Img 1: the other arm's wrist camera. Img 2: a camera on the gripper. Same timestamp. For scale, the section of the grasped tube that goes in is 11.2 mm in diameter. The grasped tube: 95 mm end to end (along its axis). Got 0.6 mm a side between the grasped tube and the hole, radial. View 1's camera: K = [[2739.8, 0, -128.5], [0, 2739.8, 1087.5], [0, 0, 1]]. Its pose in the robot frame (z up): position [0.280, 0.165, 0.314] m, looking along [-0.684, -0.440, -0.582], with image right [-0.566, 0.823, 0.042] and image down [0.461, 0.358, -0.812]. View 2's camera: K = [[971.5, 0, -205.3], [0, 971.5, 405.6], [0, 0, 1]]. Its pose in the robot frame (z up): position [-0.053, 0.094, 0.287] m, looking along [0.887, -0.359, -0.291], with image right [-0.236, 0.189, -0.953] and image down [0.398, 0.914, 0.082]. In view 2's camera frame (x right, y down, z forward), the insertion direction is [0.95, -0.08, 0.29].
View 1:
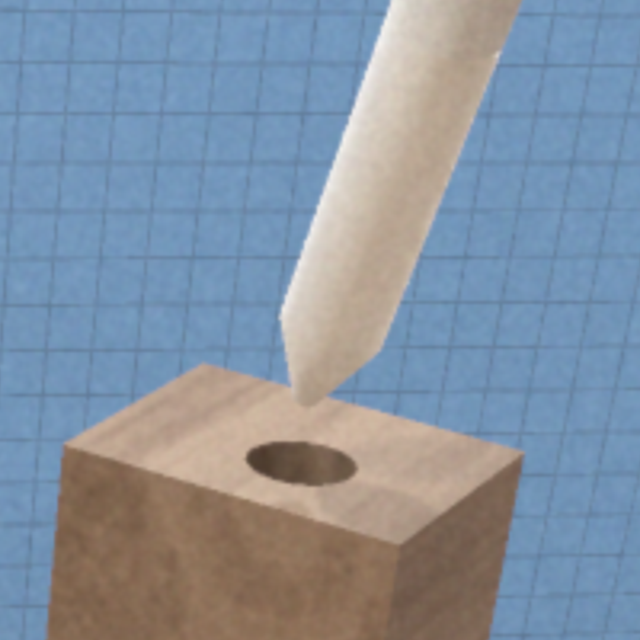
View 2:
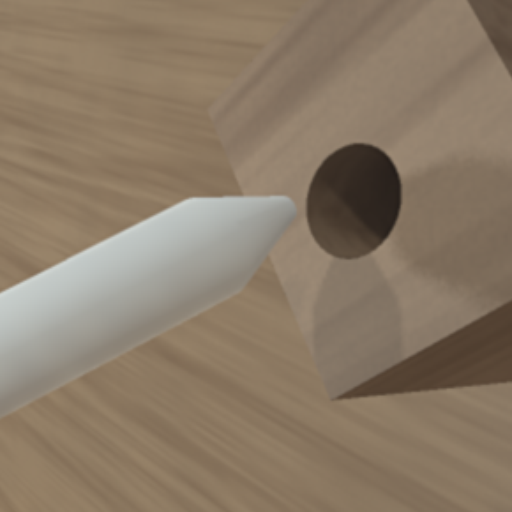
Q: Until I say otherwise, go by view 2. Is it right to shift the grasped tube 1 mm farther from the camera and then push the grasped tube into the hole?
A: Not yet. That move goes the wrong way. Swing the grasped tube's back end 22 degrees up in the image and 2 degrees closer to the camera, pivoting on its leading end. Shift the grasped tube 1 mm closer to the camera. Then push it straight in.

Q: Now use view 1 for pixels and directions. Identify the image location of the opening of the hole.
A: [301, 463]

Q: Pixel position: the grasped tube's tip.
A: [305, 398]

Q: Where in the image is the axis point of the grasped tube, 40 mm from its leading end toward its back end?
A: [423, 86]

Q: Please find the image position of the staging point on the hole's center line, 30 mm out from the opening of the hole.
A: [340, 188]

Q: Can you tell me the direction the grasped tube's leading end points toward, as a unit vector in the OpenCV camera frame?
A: [-0.15, 0.53, 0.83]

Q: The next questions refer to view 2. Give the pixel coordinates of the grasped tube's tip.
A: [286, 208]

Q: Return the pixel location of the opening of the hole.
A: [351, 201]

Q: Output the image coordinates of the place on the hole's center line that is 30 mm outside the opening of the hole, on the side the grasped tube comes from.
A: [113, 208]

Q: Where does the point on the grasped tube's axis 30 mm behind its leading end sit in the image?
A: [51, 329]

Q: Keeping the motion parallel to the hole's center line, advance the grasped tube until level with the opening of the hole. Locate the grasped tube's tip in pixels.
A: [343, 206]

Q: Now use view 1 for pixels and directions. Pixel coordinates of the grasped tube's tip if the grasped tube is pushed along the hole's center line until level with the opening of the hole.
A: [295, 465]
